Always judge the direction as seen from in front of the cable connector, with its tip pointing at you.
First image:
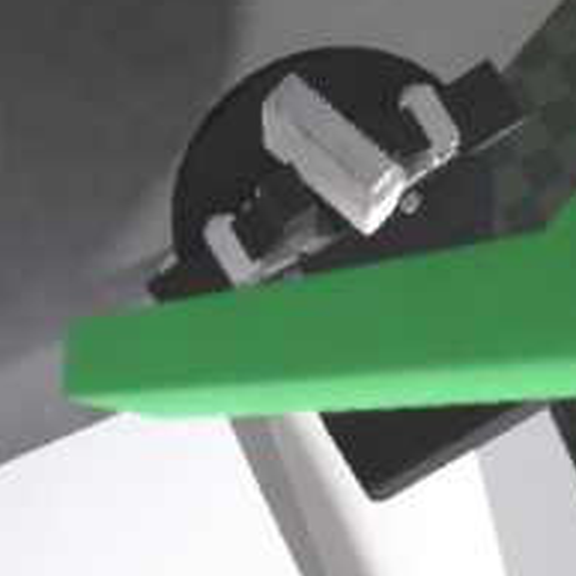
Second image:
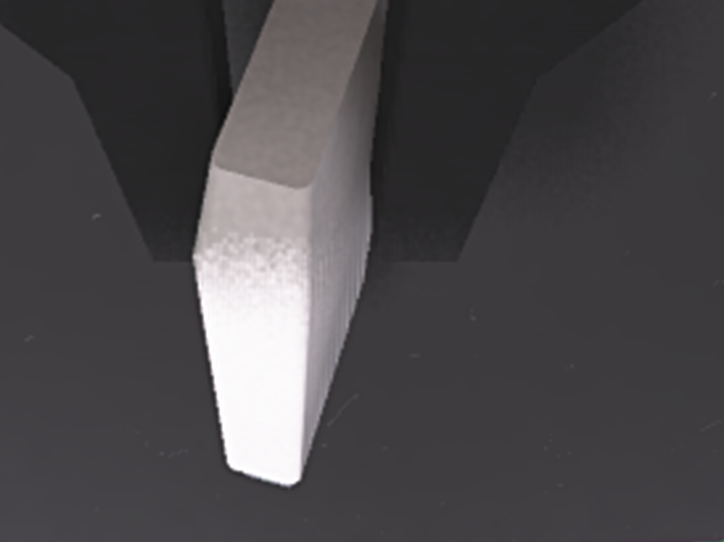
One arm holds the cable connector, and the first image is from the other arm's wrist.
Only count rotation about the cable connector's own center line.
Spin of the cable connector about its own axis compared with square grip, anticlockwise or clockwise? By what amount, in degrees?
16° anticlockwise
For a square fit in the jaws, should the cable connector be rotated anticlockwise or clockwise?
clockwise
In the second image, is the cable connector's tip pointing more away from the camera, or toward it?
away
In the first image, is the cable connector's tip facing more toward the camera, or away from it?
toward
